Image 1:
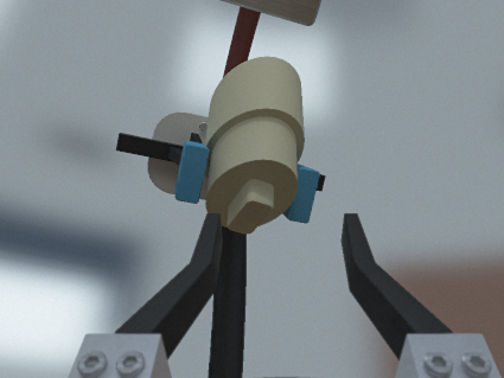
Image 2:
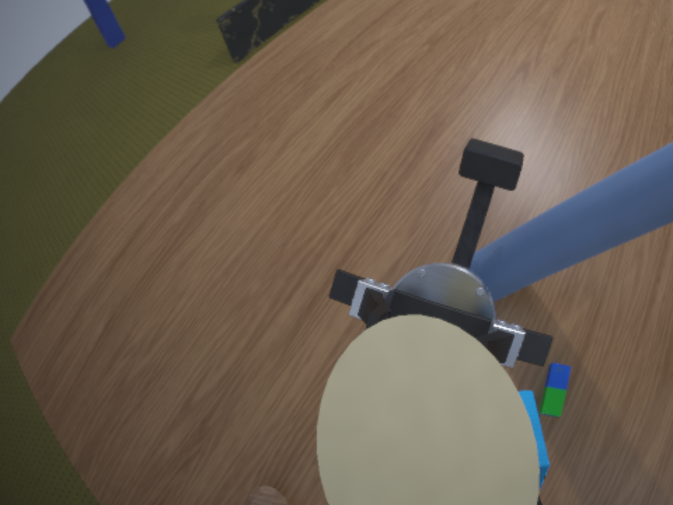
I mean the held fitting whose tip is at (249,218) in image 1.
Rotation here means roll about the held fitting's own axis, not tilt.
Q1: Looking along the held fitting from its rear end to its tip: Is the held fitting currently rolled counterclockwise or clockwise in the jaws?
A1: Counterclockwise
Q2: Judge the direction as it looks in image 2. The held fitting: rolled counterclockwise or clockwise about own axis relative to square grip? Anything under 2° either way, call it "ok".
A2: Counterclockwise
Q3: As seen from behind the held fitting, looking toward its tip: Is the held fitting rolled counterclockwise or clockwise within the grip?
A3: Counterclockwise
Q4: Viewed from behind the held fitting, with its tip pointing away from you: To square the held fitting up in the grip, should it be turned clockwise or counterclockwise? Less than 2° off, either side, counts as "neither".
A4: Clockwise
